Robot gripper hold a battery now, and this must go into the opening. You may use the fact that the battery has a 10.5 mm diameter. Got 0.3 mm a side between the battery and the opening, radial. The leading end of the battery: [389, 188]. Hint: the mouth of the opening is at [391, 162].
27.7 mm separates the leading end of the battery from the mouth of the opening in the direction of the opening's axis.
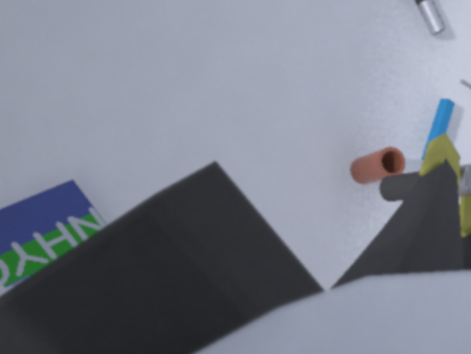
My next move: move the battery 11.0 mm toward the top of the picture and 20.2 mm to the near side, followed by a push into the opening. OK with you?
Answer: No. That move goes the wrong way. Tilt the battery's back end 4° toward the top of the picture and 11° to the near side, pivoting on its leading end. Move the battery 11.0 mm toward the top of the picture and 20.2 mm to the far side. Then slide it straight in.
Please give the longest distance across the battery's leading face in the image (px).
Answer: 25
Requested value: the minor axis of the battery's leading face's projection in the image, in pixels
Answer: 19
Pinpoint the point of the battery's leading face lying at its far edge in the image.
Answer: [398, 185]
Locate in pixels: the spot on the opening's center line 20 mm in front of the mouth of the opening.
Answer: [413, 155]
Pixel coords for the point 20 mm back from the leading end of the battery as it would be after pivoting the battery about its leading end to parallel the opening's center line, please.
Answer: [415, 183]
